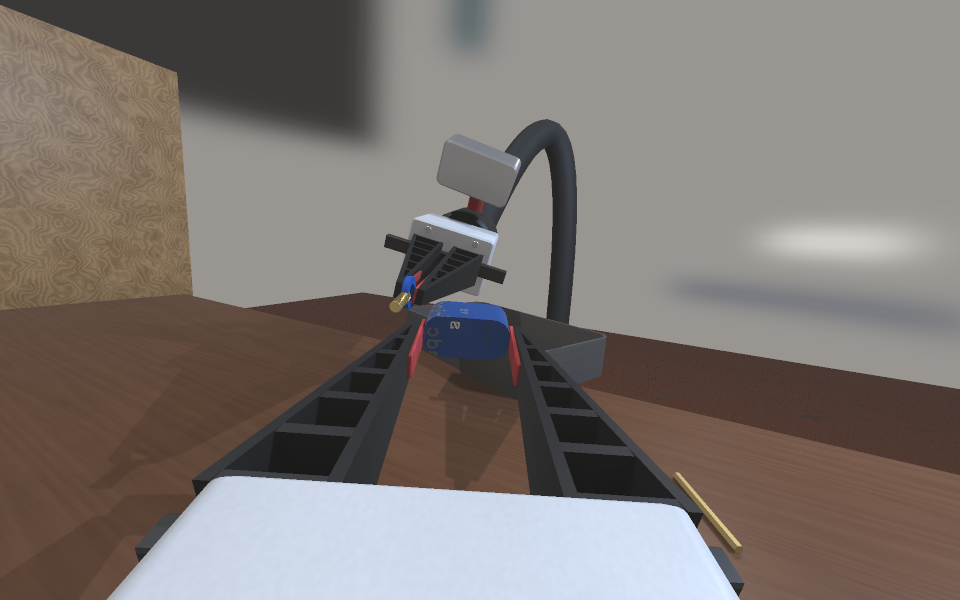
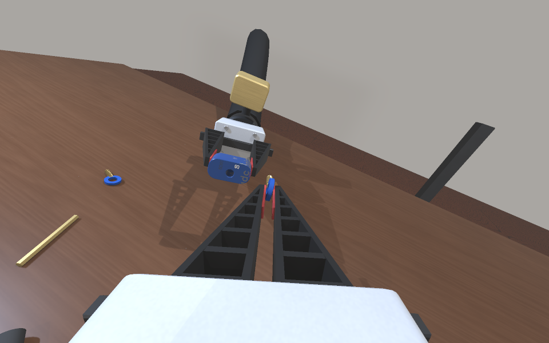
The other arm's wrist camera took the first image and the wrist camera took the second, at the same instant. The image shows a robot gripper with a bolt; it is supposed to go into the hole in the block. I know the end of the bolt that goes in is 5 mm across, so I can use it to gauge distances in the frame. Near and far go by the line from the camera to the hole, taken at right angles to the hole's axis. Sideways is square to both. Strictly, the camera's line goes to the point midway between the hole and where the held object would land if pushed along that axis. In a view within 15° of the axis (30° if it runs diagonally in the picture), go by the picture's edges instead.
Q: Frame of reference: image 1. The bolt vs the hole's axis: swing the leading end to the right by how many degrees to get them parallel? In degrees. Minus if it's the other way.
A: 5
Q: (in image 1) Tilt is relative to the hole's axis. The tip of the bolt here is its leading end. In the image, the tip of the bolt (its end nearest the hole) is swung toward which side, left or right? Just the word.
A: left
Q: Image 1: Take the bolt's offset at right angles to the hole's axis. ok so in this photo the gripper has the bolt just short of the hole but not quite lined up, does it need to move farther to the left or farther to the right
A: farther to the right
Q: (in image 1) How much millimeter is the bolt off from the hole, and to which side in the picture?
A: 30 mm to the left
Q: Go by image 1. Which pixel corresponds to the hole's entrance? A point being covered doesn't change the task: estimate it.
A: [466, 323]
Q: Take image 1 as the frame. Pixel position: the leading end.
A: [395, 307]
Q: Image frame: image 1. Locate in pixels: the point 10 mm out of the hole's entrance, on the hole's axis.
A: [467, 314]
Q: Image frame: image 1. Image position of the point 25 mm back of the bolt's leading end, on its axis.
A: [411, 289]
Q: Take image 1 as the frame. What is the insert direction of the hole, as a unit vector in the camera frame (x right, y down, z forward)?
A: [0.00, 0.35, -0.94]
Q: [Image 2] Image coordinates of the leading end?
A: [269, 178]
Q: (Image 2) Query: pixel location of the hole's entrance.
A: [229, 173]
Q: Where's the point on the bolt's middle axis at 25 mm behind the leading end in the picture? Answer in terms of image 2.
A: [269, 192]
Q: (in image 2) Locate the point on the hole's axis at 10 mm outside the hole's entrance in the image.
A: [228, 178]
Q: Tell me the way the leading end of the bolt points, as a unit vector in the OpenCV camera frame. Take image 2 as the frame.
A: [-0.02, -0.34, 0.94]
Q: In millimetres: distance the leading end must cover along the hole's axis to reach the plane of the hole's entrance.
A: 2 mm
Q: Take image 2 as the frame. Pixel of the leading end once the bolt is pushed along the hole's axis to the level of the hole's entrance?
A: [269, 177]
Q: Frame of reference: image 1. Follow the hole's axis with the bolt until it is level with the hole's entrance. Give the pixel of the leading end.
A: [393, 309]
